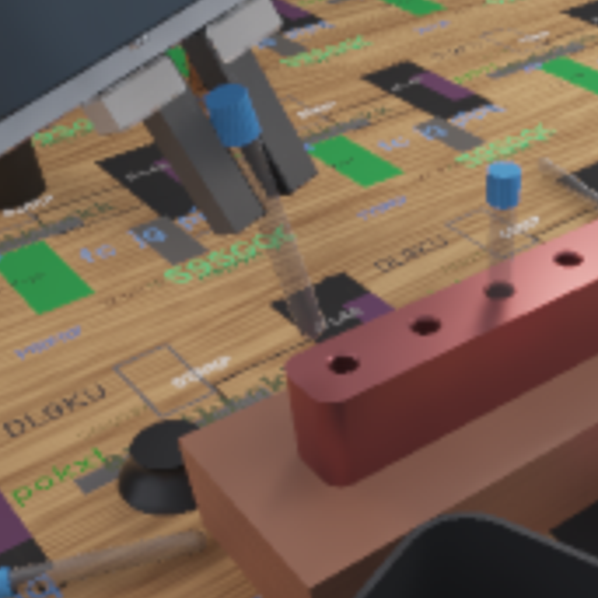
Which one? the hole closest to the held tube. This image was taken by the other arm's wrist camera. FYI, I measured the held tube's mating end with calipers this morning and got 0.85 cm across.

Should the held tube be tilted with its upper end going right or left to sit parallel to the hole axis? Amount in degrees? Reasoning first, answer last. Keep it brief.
Leading end at (314, 335)
50 mm back along its center line: (262, 196)
If it were straight, that would be at (294, 182)
The difference has a component of 32.6 px left
At about 3.77 px/mm, that's 32.6 / 3.77 = 8.6 mm
Its upper end leans asin(8.6 / 50) = 10° that way, so its leading end points right
Answer: right, 10 deg

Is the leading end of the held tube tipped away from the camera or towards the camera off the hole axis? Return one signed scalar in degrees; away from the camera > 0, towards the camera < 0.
5

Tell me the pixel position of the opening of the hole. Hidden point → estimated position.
(343, 362)

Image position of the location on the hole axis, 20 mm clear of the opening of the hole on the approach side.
(337, 308)

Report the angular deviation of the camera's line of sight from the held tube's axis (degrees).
50 deg

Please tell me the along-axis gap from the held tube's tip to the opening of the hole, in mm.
9.3 mm

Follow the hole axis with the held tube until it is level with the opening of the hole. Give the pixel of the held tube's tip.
(317, 359)
